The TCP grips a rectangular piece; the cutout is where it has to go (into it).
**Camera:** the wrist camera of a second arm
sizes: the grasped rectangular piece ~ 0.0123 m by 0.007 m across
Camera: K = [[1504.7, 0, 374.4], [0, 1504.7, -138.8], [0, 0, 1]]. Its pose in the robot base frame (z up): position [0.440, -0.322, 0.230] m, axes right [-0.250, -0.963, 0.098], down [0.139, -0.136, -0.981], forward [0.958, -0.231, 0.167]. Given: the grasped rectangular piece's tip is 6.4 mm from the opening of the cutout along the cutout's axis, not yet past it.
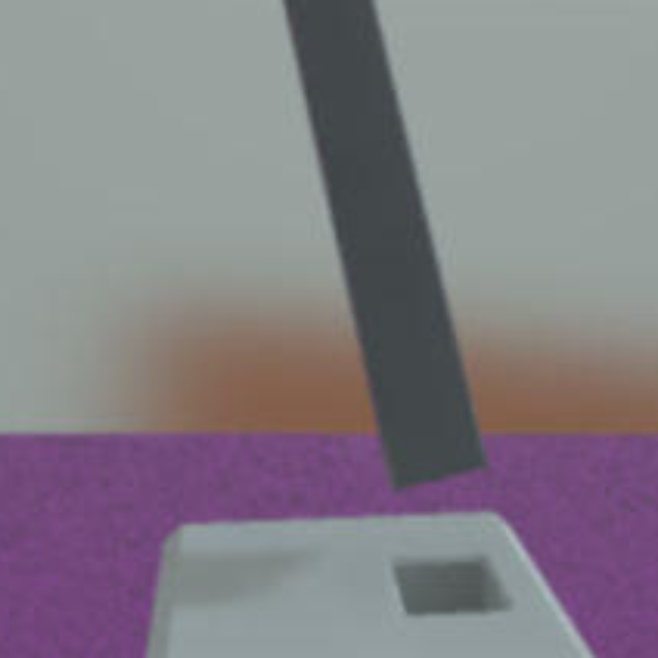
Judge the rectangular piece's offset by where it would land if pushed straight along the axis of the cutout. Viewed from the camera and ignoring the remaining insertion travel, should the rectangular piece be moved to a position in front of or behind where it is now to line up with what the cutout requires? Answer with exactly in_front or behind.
in_front
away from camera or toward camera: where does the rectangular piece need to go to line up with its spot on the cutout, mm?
toward camera, 4 mm
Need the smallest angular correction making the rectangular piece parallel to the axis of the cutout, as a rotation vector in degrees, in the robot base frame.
[9, -15, 2]
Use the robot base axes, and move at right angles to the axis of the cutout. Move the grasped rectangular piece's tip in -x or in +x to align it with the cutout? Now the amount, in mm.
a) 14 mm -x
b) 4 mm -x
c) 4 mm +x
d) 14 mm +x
b
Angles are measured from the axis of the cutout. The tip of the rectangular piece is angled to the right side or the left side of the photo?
It is angled to the right side.
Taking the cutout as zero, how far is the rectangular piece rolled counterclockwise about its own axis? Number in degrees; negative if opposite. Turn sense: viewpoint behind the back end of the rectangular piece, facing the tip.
-2
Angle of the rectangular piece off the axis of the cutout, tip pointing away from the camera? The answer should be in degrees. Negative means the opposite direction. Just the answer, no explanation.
-12
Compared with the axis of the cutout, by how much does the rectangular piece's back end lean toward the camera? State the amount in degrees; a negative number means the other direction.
-12
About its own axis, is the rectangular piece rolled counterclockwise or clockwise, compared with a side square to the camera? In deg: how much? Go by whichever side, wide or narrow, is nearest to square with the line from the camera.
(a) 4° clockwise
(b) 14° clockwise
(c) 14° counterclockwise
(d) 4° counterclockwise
d
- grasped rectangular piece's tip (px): [437, 478]
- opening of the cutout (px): [446, 583]
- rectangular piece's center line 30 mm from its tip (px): [351, 106]
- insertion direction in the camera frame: [0.01, 0.99, -0.15]
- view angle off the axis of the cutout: 73°
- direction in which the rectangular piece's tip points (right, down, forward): [0.23, 0.91, -0.35]
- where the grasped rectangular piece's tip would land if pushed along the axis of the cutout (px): [439, 565]
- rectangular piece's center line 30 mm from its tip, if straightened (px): [429, 88]
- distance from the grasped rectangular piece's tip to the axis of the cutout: 4 mm
